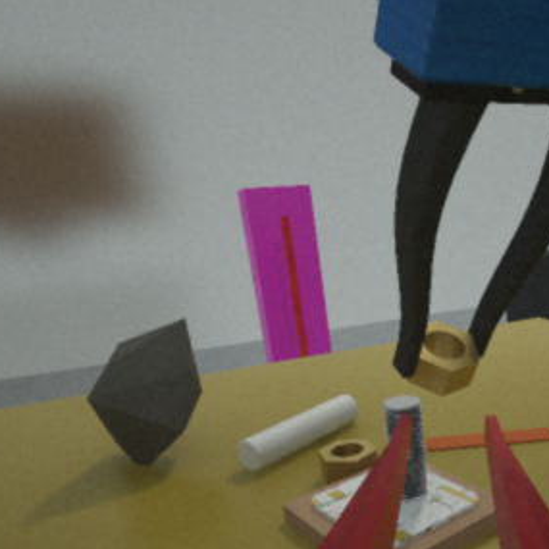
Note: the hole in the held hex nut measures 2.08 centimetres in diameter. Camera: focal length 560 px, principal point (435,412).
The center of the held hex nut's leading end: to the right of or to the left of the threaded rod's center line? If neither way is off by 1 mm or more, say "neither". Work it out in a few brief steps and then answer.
Leading end at (435,370), threaded rod at (402,401)
Gap along the axis ≈ 14.0 mm
Pushed straight on, it lands at (437,397)
Its miss has a component of 35.7 px right
Scale that way ≈ 1.98 px/mm
Offset = 35.7 / 1.98 = 18.0 mm
So: right

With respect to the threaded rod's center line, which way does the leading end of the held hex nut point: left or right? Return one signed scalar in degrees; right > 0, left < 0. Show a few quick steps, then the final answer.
Leading end at (435,370)
10 mm back along its center line: (440,355)
If it were straight, that would be at (434,351)
The difference has a component of 5.6 px right
At about 2.05 px/mm, that's 5.6 / 2.05 = 2.7 mm
Its rear end leans asin(2.7 / 10) = 16° that way, so its leading end points left
So: -16

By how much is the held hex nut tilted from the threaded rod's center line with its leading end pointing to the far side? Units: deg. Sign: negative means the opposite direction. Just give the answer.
+27
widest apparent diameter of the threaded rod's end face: 36 px
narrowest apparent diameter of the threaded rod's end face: 12 px
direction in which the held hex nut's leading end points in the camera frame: [-0.24, 0.67, 0.70]
